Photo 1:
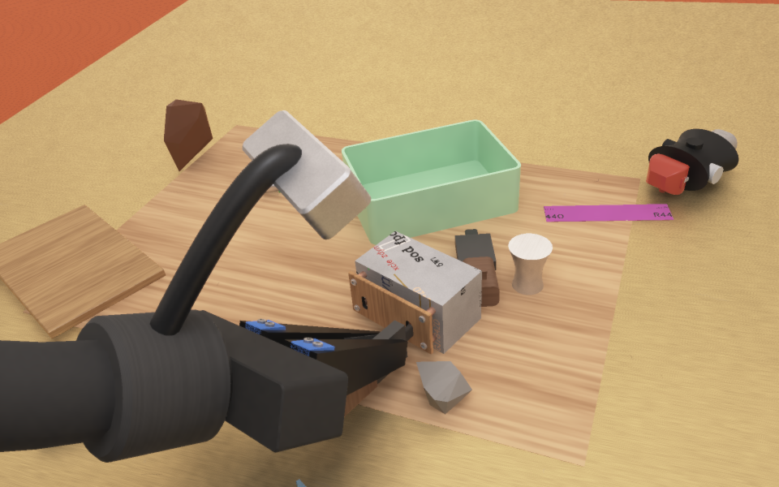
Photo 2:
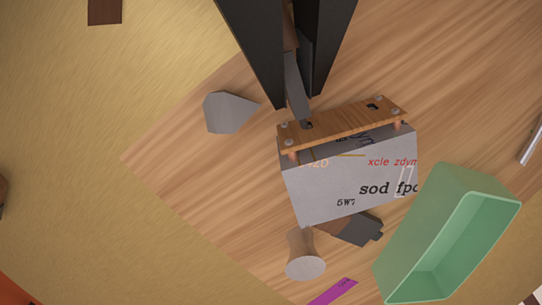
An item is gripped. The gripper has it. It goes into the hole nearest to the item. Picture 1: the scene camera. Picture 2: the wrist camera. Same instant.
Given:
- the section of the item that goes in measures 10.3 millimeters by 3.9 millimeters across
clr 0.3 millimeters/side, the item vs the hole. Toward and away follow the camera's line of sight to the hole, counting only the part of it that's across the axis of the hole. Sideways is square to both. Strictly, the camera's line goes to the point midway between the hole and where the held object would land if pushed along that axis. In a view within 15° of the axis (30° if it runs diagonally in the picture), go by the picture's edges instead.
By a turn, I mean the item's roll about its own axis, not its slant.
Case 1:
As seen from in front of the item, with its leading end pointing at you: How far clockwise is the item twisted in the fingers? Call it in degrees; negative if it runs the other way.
-12
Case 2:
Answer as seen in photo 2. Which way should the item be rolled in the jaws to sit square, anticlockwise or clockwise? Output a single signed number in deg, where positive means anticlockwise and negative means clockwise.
+12
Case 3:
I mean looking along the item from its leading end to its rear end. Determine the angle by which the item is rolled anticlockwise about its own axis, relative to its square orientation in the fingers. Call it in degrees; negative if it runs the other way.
+12
